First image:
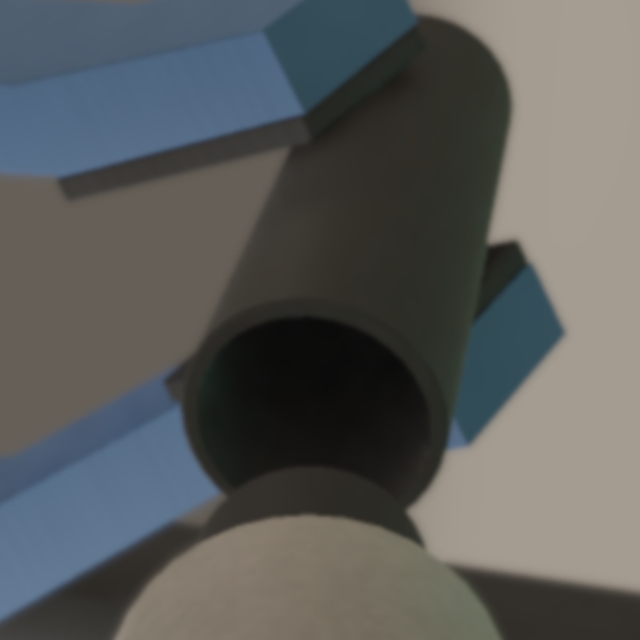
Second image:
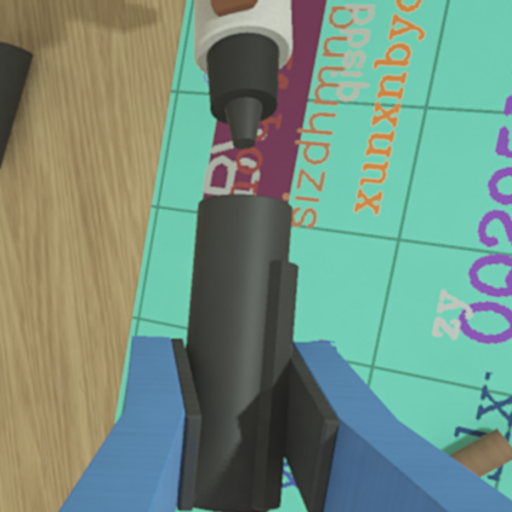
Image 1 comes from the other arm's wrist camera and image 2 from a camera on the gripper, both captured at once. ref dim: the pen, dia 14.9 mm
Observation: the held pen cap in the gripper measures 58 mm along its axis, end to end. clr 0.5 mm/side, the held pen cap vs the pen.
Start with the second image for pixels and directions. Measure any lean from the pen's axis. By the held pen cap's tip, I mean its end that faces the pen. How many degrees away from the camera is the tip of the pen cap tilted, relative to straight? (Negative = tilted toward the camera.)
-11°

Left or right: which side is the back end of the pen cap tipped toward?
Left

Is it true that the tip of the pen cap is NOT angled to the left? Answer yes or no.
yes
